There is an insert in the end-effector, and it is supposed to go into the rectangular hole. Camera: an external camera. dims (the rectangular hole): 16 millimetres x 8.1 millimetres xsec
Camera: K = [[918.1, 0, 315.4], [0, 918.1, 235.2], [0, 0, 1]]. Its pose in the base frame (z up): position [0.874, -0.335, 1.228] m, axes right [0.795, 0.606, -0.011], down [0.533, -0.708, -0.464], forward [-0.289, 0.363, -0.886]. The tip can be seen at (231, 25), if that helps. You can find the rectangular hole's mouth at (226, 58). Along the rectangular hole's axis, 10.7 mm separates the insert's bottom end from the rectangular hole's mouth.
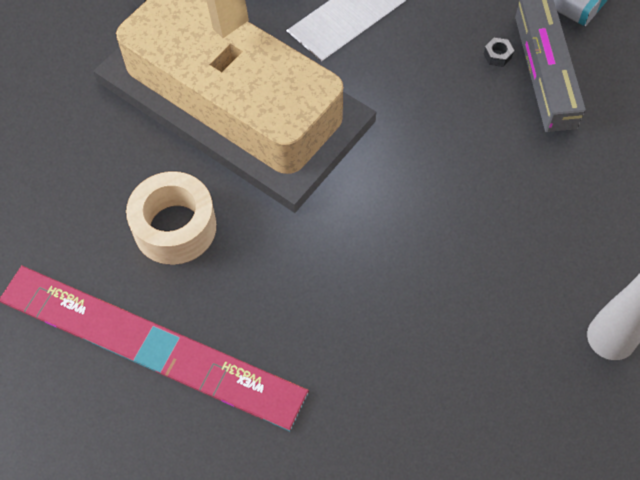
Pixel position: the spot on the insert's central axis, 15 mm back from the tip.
(226, 4)
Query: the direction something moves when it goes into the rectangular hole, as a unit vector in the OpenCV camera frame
[0.01, 0.46, 0.89]
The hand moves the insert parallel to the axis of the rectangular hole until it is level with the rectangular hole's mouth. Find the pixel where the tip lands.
(233, 40)
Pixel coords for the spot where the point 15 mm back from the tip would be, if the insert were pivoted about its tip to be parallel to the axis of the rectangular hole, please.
(228, 4)
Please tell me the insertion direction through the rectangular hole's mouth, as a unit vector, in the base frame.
[0.00, 0.00, -1.00]
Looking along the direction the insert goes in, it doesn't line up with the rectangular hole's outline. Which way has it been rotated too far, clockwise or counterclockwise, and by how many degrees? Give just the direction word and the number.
clockwise 11.9
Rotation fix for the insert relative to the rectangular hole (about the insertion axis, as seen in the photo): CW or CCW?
CCW
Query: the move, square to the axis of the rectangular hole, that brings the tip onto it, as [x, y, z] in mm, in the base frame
[4.0, -10.1, 0.0]
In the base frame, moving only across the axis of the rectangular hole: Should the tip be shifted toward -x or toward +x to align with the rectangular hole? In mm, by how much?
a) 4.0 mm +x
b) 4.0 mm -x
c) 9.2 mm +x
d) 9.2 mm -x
a
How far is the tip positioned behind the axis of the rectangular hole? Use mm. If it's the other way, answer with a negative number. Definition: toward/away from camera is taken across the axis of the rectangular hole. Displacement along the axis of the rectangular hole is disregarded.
9.9
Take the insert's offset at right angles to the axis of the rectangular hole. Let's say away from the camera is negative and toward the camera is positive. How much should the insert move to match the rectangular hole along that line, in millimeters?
+9.9 mm
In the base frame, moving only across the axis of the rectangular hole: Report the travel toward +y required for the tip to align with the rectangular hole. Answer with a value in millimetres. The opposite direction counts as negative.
-10.1
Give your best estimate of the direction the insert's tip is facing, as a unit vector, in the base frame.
[0.04, 0.03, -1.00]
